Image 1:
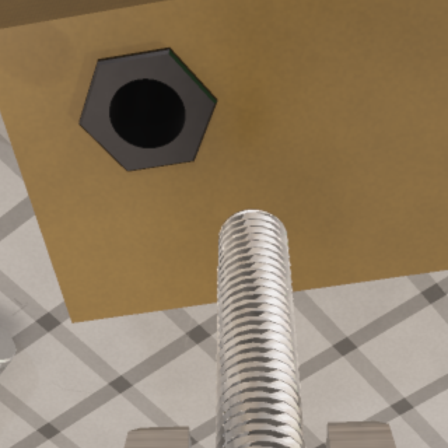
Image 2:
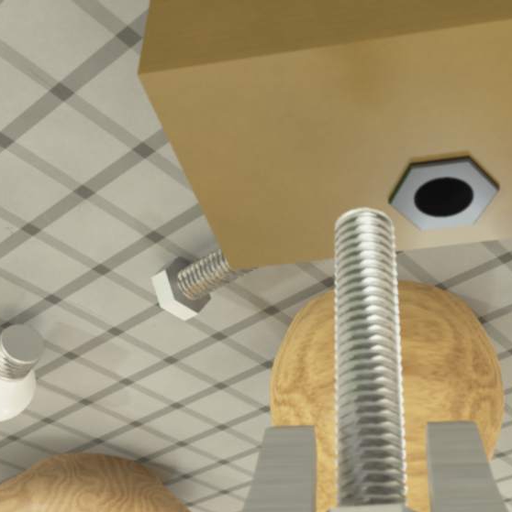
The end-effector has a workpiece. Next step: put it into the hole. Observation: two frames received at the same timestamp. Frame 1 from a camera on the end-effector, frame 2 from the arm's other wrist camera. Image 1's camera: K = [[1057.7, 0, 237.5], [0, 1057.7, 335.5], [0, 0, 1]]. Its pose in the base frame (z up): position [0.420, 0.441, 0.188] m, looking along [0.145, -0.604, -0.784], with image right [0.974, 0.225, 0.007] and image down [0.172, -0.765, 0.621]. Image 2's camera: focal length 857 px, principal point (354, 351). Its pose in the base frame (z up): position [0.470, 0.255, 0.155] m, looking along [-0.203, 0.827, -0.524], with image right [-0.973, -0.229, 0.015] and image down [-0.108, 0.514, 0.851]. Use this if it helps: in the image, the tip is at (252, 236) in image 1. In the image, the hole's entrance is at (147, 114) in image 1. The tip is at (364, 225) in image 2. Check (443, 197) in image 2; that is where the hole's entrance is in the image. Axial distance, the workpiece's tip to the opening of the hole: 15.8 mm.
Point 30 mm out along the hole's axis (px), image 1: (132, 224)
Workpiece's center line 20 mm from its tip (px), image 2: (367, 326)
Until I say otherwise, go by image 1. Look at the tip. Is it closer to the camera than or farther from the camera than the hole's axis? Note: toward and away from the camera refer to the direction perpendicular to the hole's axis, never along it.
Farther
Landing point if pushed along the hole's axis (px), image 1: (250, 180)
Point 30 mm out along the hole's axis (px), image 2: (456, 332)
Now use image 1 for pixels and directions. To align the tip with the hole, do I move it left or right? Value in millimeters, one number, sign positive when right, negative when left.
-15.9
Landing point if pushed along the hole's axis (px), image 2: (362, 155)
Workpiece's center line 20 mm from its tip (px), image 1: (255, 323)
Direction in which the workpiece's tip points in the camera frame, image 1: [-0.01, -0.62, 0.78]
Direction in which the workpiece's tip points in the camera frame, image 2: [-0.01, -0.85, 0.52]
